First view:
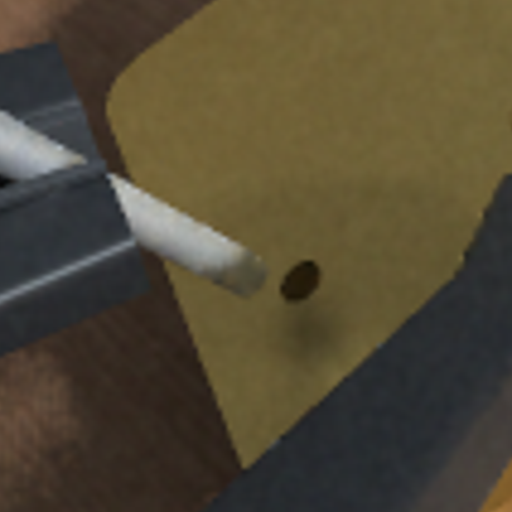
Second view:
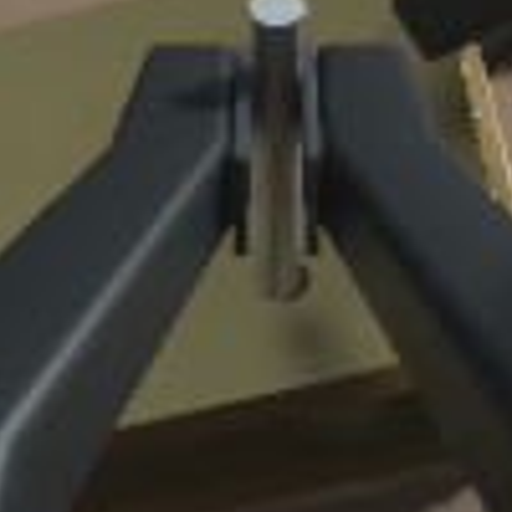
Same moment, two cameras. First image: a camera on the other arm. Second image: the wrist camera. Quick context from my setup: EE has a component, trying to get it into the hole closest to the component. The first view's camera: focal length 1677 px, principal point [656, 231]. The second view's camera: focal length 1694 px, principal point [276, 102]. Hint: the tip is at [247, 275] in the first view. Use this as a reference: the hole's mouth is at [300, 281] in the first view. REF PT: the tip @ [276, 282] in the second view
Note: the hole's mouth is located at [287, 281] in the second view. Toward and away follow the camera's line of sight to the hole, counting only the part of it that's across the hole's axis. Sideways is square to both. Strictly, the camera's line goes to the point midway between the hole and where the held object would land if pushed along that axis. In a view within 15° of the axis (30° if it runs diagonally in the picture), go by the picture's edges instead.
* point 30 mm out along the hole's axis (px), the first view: [128, 127]
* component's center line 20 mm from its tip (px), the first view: [138, 216]
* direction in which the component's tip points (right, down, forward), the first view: [0.32, 0.31, 0.90]
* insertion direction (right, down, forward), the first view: [0.40, 0.52, 0.75]
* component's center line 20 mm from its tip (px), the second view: [276, 174]
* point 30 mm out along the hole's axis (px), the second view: [210, 116]
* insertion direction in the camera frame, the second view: [0.26, 0.63, 0.73]
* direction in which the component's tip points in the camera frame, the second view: [0.00, 0.63, 0.78]
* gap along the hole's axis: 5.1 mm
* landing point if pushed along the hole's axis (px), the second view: [288, 307]
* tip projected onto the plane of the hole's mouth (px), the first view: [274, 298]

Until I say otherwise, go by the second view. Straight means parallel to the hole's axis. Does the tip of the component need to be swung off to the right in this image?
Yes.

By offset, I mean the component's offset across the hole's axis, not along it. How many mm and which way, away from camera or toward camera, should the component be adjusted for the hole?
3.3 mm away from the camera.

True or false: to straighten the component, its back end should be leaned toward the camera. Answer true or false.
false

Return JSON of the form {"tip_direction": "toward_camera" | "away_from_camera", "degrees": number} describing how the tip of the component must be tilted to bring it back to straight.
{"tip_direction": "toward_camera", "degrees": 7}

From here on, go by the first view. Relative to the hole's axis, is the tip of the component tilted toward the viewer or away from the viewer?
away

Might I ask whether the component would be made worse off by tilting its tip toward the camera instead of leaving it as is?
No
